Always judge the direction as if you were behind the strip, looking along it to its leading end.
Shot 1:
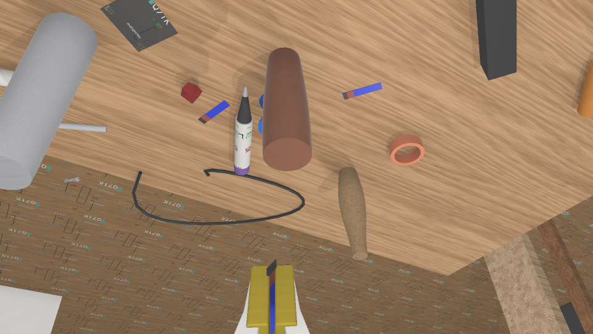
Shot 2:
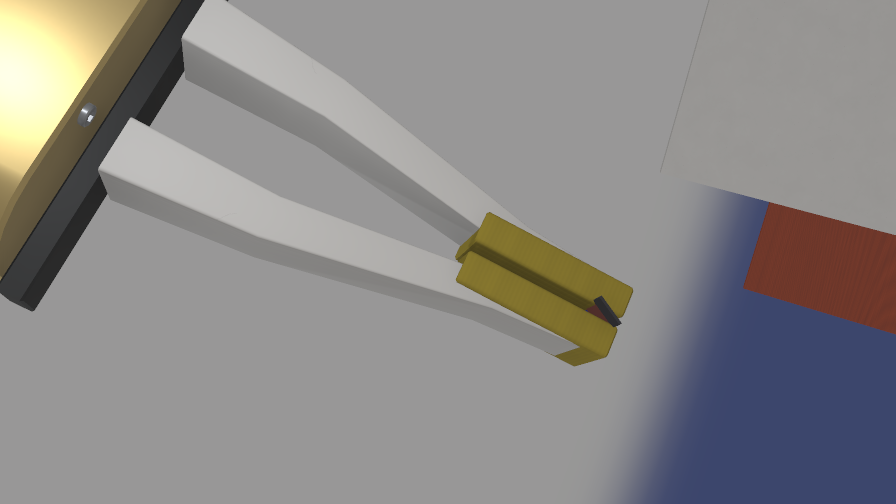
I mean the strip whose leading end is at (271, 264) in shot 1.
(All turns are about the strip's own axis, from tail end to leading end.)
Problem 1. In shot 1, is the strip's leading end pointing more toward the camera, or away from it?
Toward
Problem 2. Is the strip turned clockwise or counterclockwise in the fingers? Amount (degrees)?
28° counterclockwise
